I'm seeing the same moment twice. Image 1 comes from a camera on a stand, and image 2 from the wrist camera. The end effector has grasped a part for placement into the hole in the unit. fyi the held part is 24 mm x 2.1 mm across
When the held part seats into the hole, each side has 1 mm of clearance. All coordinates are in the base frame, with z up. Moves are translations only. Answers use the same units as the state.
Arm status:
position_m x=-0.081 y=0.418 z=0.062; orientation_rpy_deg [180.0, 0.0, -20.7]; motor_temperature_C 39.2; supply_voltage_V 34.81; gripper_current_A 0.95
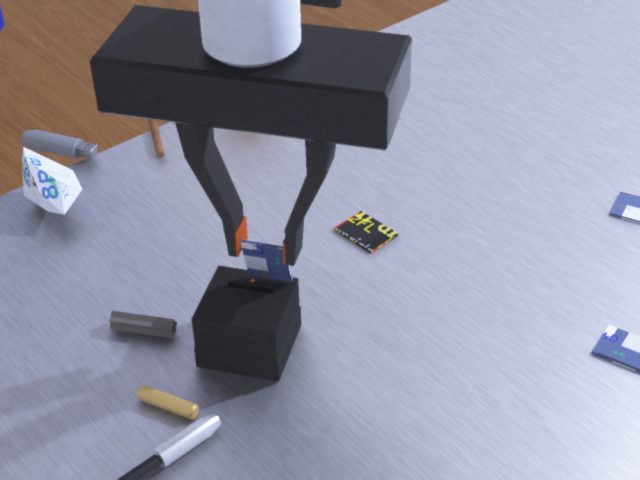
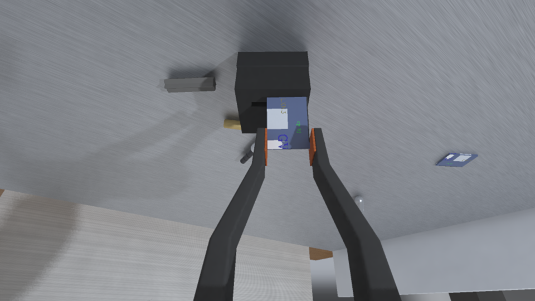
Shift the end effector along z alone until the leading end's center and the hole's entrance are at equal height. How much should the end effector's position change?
x=0.000 y=0.000 z=-0.002

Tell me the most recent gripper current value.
0.95 A
